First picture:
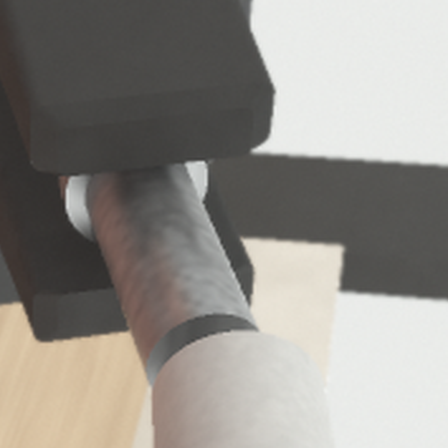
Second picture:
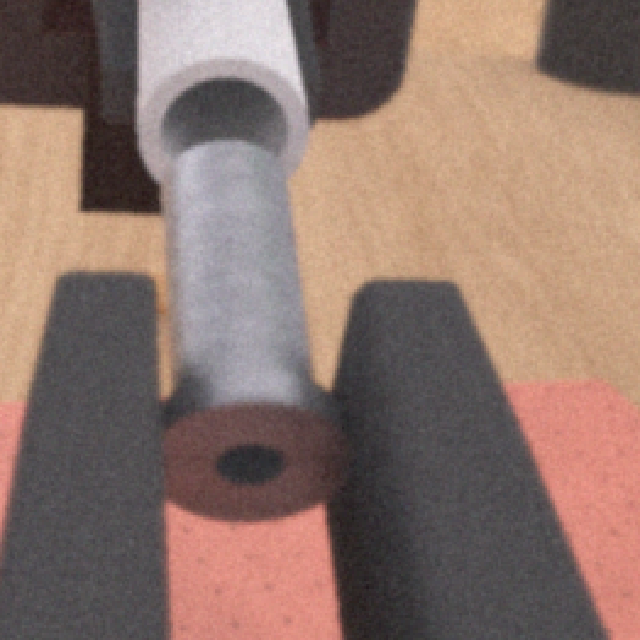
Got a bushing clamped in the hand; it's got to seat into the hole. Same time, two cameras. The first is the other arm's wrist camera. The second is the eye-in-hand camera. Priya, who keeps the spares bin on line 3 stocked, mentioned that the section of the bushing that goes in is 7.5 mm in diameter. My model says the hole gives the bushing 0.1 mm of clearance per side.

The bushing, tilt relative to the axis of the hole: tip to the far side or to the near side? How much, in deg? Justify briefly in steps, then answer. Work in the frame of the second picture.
If it were straight, the bushing would be seen about 31° from end-on
It's seen about 44° from end-on
Its rear end leans 44 - 31 = 13° to the far side, so its tip points to the near side
Answer: Near side, 13 deg
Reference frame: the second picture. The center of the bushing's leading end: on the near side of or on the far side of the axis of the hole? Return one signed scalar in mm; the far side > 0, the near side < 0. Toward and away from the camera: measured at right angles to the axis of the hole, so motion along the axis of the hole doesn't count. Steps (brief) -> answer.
The second picture: tip at (224, 188), hole at (223, 134)
The first picture: tip at (205, 360), hole at (237, 397)
Let g be the gap along the axis, d the offset away from the second picture's camera, and s the offset to the right in the second picture
s ≈ -0.3 mm
In the second picture it looks 3.2 mm out along the axis: 0.49 g + 0.87 d = 3.2
In the first picture it looks 2.5 mm out along the axis: 0.67 g + 0.23 d + 0.71 s = 2.5
Solving: g = 3.5 mm, d = 1.7 mm
Answer: 1.7
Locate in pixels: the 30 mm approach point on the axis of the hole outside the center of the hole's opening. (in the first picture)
(208, 129)
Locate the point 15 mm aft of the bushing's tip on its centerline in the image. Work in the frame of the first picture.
(147, 216)
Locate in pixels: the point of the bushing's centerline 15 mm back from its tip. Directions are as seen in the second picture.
(242, 385)
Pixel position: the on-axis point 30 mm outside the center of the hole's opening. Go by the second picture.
(255, 469)
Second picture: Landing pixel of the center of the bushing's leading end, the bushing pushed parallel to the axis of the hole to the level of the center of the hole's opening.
(221, 159)
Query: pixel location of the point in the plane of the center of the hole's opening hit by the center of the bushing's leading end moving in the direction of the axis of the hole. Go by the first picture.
(208, 397)
